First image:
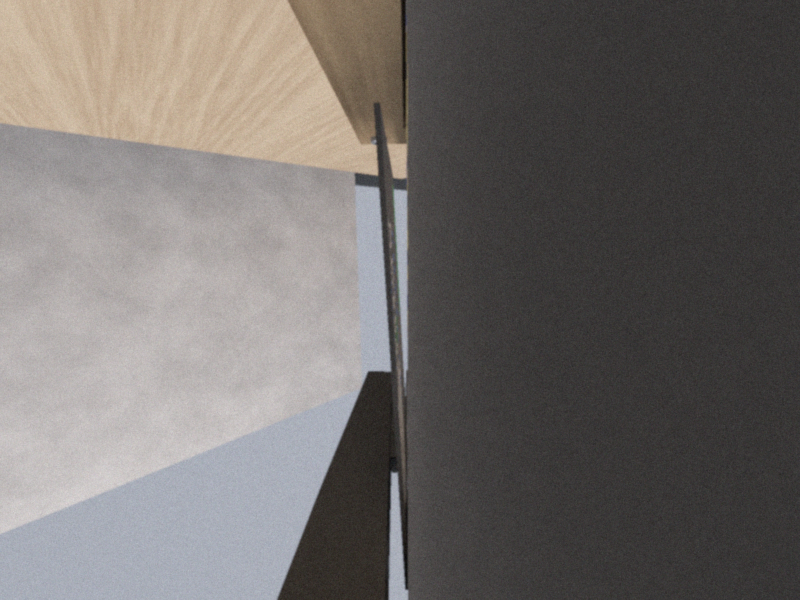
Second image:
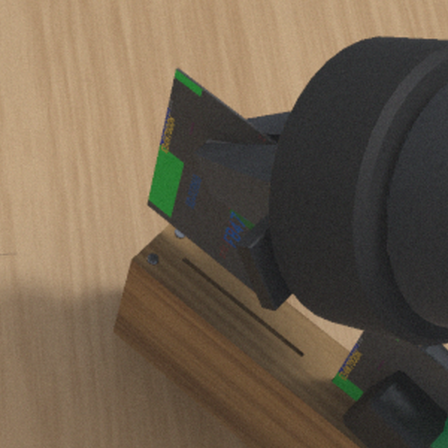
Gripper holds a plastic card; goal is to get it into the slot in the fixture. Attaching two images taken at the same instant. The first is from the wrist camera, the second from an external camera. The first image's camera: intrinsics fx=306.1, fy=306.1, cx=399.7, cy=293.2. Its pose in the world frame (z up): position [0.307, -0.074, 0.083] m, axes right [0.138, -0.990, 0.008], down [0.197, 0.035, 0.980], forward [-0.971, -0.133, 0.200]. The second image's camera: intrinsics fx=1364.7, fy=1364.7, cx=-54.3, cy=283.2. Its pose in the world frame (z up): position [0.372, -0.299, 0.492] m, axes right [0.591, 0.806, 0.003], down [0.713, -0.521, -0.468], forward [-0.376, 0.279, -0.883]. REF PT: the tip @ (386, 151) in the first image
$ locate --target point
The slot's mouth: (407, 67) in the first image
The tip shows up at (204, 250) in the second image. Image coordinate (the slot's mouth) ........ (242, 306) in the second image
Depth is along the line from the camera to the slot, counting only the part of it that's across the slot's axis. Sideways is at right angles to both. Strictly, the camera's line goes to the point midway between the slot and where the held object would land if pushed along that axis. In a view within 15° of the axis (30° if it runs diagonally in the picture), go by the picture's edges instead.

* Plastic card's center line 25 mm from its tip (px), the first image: (393, 262)
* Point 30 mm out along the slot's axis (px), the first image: (408, 269)
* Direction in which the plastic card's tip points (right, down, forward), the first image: [-0.05, -0.98, -0.20]
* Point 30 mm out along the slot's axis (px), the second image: (259, 265)
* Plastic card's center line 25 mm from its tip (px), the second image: (214, 216)
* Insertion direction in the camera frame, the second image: [0.00, 0.47, 0.88]
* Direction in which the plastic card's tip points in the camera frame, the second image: [0.03, 0.44, 0.90]
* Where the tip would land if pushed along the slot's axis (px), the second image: (201, 258)
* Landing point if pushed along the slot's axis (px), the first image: (386, 121)

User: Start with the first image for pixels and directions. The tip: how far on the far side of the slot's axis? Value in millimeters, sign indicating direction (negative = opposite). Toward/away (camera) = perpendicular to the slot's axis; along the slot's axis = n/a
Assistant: 22.7

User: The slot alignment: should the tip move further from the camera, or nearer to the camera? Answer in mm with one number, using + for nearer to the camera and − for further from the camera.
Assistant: 22.7

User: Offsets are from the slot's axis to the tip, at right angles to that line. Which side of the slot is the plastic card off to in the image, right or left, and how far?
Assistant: Left, 3.9 mm

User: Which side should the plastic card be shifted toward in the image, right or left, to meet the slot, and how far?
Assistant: Right, 3.9 mm

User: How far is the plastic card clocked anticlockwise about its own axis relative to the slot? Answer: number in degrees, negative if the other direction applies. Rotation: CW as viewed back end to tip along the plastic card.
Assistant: 0

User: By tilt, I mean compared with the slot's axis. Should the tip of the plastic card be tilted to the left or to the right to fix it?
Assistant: The tip should be tilted to the right.

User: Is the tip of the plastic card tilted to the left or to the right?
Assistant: The tip is tilted to the left.

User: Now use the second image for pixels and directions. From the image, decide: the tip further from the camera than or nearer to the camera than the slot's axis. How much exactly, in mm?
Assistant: 12.5 mm further

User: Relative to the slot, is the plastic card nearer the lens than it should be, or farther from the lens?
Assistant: Farther
